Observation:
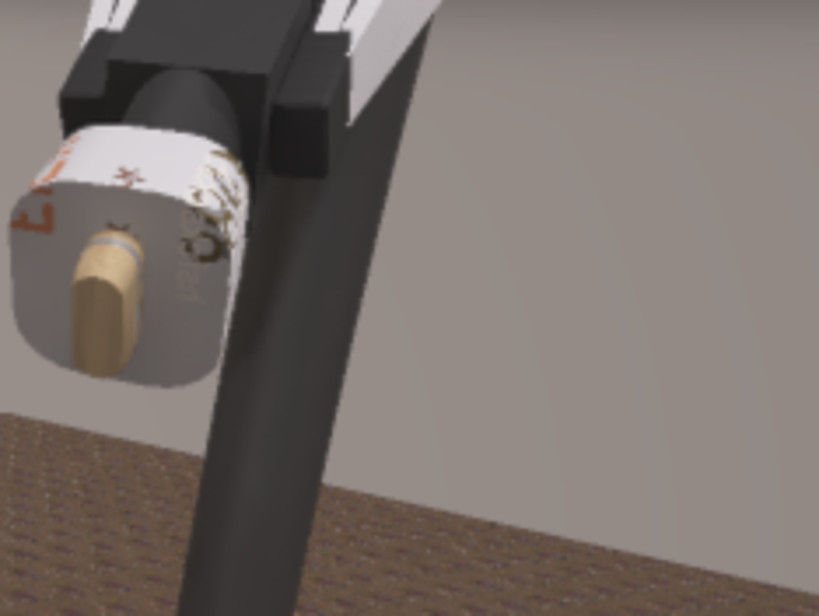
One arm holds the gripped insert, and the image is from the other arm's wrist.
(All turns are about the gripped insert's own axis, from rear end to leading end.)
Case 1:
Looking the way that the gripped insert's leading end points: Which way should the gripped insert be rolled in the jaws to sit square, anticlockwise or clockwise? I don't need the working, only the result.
clockwise
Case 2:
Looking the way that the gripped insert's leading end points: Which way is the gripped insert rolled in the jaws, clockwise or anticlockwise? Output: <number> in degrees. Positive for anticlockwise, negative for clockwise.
+6
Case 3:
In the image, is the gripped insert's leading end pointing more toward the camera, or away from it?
toward
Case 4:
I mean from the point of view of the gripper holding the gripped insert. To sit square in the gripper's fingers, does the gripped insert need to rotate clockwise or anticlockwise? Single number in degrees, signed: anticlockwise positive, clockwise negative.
-6
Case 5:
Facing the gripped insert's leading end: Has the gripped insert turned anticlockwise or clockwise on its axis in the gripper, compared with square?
clockwise
